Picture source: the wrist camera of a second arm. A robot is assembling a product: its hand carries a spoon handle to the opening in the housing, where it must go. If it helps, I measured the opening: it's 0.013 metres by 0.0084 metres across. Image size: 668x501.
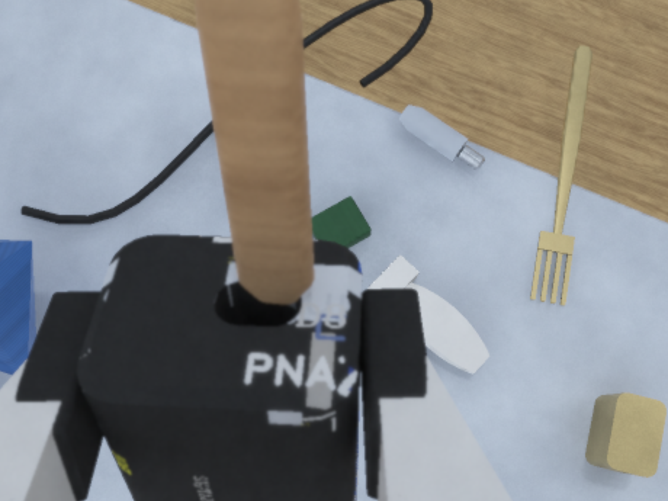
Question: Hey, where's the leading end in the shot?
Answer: (277, 293)

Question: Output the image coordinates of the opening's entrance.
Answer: (258, 303)

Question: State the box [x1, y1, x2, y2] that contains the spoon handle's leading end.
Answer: [255, 281, 300, 304]

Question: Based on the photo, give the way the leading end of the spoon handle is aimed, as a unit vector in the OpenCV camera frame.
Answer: [0.01, 0.66, 0.75]

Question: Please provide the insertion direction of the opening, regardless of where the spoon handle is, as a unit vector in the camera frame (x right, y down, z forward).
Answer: [0.01, 0.66, 0.75]

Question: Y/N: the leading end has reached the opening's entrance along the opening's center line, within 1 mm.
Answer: yes

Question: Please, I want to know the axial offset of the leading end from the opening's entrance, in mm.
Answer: 0 mm

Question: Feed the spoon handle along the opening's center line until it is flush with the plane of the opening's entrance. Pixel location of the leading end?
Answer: (277, 293)

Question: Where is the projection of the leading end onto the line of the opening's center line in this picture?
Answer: (257, 302)

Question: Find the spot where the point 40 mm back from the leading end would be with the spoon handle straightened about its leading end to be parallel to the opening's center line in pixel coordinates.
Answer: (253, 64)

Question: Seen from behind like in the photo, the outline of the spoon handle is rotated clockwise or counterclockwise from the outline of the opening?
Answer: clockwise

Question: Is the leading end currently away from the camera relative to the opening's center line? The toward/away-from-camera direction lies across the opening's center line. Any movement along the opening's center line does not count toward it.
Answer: yes

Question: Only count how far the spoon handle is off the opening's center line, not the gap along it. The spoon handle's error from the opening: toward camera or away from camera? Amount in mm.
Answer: Away from camera, 1 mm.

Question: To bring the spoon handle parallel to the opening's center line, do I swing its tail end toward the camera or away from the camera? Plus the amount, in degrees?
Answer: 0°
